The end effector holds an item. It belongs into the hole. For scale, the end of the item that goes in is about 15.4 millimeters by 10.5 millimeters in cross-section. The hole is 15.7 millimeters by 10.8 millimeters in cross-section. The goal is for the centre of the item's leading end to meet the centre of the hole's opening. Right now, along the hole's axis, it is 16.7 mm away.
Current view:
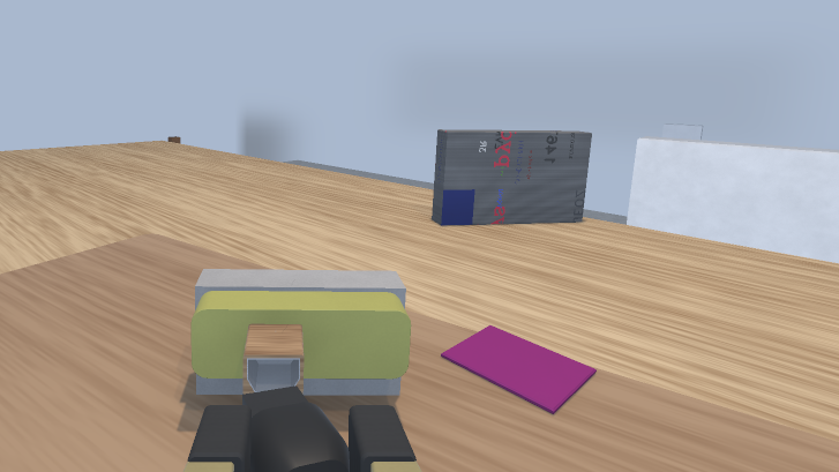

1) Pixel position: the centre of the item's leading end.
[269, 408]
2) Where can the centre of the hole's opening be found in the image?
[273, 375]
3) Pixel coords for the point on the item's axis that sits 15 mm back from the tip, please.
[285, 438]
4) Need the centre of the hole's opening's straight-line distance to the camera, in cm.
16.1 cm
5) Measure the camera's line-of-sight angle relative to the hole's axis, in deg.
33
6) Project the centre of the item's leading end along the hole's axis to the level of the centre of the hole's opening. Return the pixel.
[272, 372]
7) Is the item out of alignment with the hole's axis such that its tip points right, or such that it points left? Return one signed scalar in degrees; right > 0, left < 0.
-16
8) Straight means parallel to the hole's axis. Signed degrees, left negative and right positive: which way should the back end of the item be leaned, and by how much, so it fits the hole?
-16°
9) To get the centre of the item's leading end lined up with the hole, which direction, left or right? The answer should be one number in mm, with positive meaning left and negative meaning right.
-0.4
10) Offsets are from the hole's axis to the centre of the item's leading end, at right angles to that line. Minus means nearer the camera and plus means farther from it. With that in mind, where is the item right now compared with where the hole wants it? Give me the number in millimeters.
-0.9 mm
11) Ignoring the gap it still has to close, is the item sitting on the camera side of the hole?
Yes
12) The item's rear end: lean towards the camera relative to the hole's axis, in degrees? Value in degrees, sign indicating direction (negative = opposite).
11
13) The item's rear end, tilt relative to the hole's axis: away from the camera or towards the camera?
Towards
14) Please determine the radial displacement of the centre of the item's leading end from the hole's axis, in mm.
1.0
